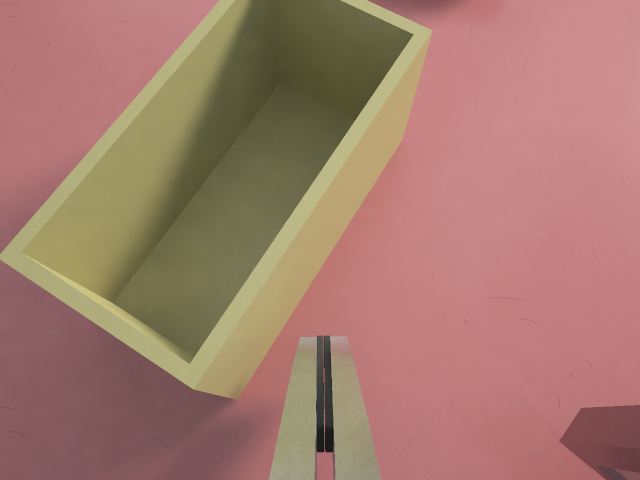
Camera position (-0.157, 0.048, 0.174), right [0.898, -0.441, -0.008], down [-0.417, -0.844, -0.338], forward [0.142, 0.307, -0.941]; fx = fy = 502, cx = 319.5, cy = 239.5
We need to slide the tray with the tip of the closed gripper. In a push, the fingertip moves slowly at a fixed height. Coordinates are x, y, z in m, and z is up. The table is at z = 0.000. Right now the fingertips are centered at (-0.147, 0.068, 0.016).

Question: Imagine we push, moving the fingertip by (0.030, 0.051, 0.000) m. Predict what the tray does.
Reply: It slides, and turns counterclockwise by about 15° (seen from above).

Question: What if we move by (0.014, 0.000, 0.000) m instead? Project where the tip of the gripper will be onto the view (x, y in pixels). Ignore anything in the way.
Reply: (362, 326)

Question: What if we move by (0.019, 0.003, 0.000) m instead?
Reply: (372, 311)

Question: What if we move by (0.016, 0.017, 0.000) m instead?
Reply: (344, 275)

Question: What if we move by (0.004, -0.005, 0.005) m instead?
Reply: (341, 353)

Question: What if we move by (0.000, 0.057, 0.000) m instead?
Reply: (251, 198)
